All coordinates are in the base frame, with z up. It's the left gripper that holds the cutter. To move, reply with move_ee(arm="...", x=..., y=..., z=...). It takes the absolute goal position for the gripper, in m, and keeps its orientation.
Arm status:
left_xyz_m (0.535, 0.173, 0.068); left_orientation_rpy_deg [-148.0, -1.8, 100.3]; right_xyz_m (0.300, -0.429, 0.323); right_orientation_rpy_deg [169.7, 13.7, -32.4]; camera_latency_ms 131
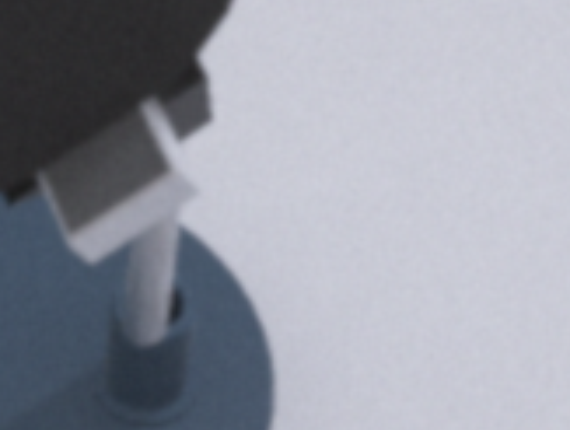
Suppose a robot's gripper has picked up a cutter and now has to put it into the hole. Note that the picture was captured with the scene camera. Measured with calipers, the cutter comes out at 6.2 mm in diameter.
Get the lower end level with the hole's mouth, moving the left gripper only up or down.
move_ee(arm="left", x=0.535, y=0.173, z=0.068)

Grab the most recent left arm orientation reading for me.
[-148.0, -1.8, 100.3]
